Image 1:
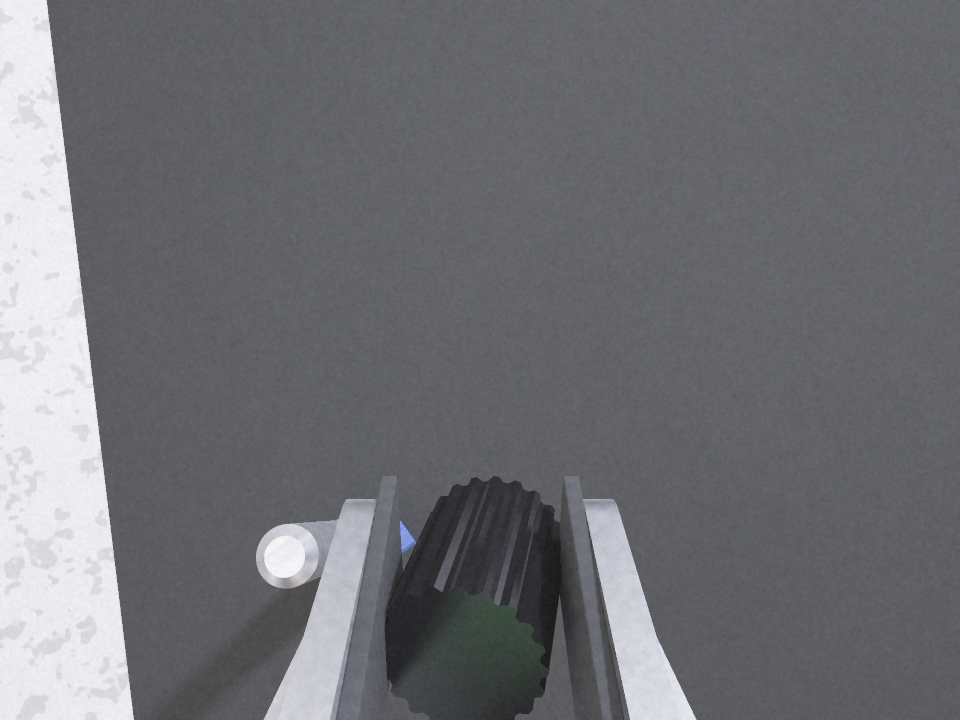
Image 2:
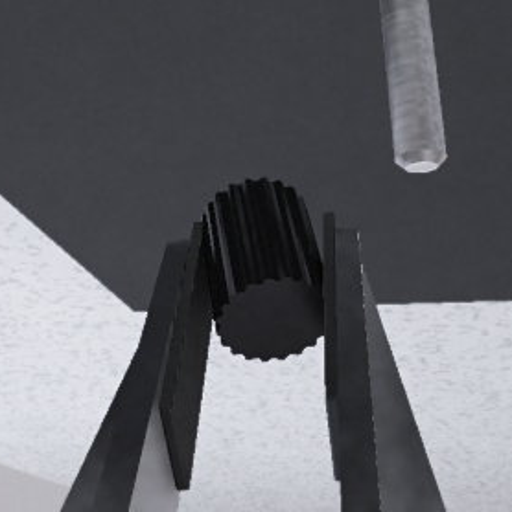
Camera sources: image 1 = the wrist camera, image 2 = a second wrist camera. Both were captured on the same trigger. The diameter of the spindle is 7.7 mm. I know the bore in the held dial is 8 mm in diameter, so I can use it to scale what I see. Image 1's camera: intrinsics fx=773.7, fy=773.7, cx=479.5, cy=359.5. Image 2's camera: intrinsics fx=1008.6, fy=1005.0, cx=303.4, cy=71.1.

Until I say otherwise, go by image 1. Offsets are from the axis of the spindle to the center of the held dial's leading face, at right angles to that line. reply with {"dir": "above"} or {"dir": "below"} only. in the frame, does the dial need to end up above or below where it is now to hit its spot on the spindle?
{"dir": "below"}

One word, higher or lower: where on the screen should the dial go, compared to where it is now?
lower

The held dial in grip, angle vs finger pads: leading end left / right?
Right

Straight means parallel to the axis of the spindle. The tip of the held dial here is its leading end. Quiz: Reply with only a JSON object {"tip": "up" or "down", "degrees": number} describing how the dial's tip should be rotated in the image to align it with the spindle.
{"tip": "down", "degrees": 30.0}

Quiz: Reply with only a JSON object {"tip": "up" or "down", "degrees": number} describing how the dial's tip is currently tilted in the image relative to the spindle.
{"tip": "up", "degrees": 30.0}

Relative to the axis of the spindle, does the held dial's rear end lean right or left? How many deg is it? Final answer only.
10.3° left
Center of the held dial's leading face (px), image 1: [495, 538]
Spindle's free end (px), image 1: [284, 556]
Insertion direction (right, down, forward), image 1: [0.00, 0.19, 0.98]
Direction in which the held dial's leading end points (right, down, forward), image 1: [0.18, -0.33, 0.93]
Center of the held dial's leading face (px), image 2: [254, 219]
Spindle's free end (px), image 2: [421, 167]
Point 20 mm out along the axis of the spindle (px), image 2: [436, 303]
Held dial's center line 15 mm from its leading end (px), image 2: [269, 292]
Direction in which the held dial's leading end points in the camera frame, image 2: [-0.18, -0.55, 0.82]
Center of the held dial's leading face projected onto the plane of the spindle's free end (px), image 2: [253, 184]
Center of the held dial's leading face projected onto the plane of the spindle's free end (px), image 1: [494, 537]
